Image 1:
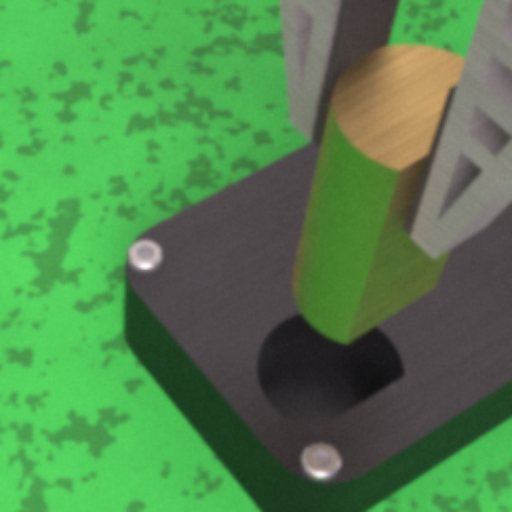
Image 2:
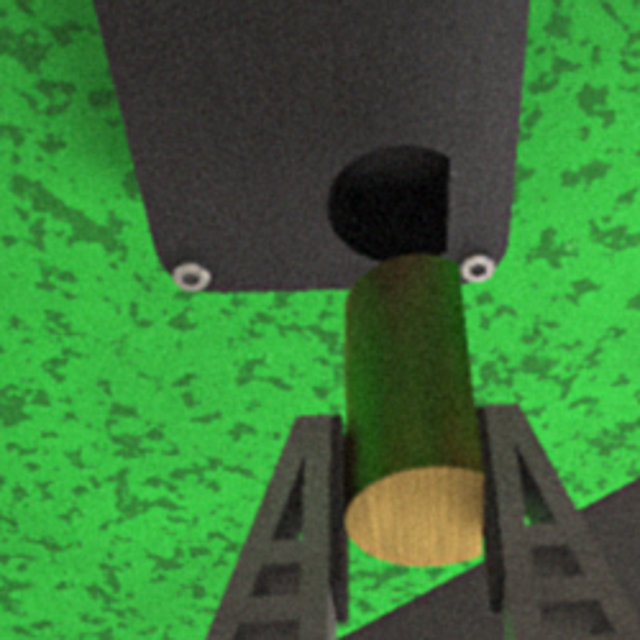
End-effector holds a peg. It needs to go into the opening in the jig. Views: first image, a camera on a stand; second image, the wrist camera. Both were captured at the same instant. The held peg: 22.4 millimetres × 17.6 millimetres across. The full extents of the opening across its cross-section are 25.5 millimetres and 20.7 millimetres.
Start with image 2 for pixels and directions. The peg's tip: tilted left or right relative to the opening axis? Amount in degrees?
0 degrees
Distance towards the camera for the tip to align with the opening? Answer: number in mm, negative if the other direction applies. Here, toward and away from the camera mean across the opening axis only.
-0.3
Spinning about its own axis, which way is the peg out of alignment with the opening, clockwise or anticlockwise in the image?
It's out anticlockwise.
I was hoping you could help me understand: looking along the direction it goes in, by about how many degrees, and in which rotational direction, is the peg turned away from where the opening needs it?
2° counterclockwise
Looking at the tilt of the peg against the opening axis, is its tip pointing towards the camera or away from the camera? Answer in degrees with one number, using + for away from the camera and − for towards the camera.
0
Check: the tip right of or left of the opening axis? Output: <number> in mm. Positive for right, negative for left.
+1.3
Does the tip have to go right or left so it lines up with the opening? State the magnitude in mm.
1.3 mm left
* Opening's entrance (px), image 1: (330, 370)
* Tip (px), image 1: (364, 287)
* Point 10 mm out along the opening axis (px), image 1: (340, 337)
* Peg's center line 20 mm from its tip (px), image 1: (390, 202)
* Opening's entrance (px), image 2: (402, 208)
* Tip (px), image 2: (417, 310)
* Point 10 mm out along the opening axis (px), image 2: (404, 247)
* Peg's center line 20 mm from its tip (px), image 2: (424, 409)
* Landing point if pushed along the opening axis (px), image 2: (409, 206)
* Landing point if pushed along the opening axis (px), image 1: (337, 374)
